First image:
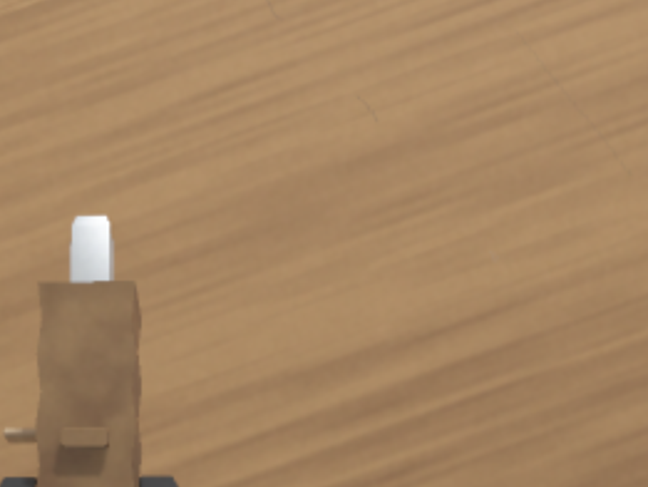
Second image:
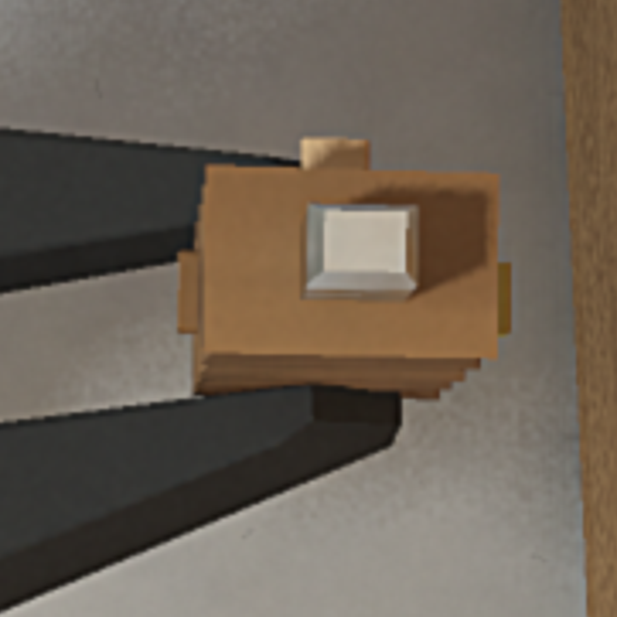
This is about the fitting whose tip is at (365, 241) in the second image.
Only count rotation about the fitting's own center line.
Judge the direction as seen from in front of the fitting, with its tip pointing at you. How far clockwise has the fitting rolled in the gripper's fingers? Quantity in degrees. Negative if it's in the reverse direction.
+4
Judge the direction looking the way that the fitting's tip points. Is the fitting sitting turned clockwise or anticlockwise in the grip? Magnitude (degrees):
4° anticlockwise
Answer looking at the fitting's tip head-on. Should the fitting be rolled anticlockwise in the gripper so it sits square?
Yes
